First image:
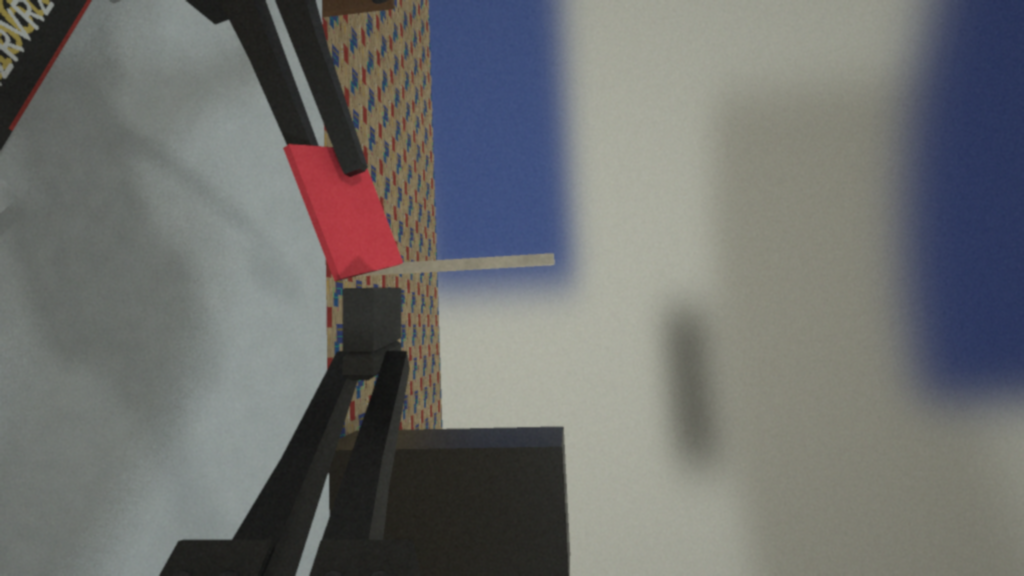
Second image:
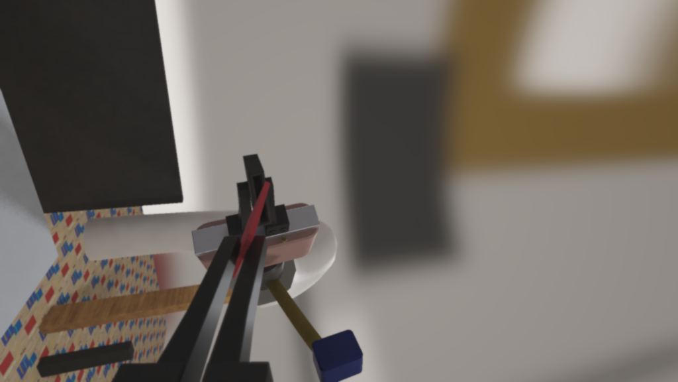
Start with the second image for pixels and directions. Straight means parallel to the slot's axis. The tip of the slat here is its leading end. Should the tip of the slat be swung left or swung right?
It should be swung left.

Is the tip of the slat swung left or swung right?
It's swung right.

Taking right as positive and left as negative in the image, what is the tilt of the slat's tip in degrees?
20°

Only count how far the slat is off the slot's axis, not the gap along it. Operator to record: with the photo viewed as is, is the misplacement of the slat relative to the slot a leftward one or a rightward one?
Leftward

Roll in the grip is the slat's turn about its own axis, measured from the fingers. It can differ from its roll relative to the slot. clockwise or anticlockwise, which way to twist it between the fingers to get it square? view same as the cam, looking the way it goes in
anticlockwise

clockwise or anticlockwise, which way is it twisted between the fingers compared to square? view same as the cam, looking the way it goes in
clockwise

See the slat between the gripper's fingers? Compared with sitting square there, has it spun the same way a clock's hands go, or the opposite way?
It has spun the same way as a clock's hands, by 27°.

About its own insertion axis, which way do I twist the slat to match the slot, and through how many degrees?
Counterclockwise, through 27 degrees.

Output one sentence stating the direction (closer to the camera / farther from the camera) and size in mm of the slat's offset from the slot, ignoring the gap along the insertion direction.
The slat is 2 mm closer to the camera.

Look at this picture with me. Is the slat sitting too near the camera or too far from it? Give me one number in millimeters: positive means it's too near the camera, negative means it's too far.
+2 mm

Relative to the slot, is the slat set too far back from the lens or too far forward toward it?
Too far forward toward the lens, 2 mm.
